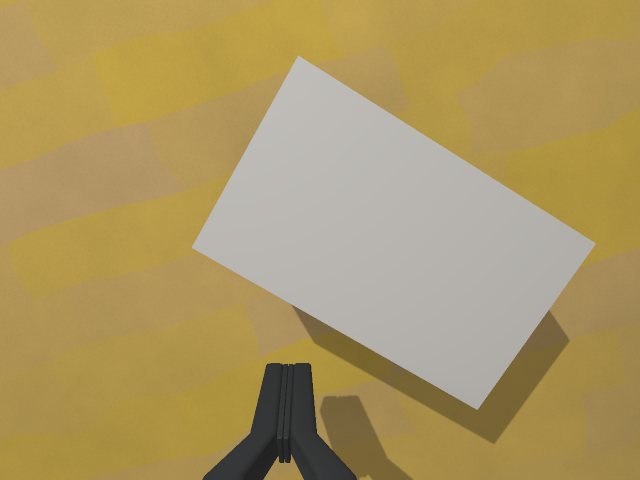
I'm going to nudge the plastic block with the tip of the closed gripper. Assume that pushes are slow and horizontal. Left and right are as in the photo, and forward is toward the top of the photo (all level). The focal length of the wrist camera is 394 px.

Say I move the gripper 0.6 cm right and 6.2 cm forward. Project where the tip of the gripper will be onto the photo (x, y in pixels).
(306, 193)

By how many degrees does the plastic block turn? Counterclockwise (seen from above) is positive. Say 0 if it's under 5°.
-34
